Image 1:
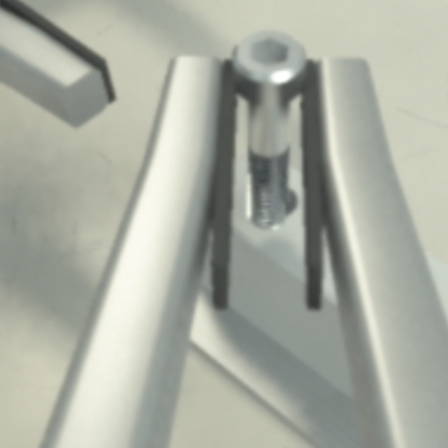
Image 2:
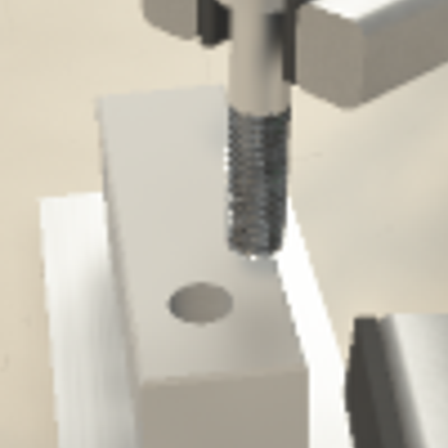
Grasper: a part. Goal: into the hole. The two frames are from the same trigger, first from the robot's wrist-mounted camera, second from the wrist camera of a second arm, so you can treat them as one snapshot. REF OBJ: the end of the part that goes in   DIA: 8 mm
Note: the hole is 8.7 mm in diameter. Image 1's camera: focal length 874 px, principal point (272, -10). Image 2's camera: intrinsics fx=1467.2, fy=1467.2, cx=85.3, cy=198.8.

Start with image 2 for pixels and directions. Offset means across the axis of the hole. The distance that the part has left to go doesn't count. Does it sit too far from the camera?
Yes.
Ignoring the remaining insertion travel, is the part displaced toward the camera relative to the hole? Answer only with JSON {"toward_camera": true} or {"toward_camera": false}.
{"toward_camera": false}
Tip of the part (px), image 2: (255, 242)
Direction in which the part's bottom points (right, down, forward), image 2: [0.04, 0.83, 0.56]
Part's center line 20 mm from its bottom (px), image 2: (259, 112)
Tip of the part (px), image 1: (267, 214)
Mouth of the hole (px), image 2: (200, 303)
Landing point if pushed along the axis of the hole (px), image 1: (267, 234)
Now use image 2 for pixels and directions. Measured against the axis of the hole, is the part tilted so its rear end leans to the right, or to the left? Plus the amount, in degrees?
2° right
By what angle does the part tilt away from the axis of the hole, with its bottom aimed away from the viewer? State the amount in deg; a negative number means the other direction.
-1
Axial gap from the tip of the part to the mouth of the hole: 6.2 mm
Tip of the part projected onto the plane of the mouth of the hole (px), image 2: (256, 279)
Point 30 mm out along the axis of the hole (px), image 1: (281, 96)
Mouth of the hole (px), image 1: (277, 200)
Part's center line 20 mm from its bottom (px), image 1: (268, 146)
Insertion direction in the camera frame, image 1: [-0.02, 0.80, 0.60]
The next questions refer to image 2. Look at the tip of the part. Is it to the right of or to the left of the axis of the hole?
Right
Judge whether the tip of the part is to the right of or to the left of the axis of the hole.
Right
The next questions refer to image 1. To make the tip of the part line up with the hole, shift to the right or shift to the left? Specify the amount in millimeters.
2.0 mm right
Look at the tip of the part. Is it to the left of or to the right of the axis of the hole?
Left
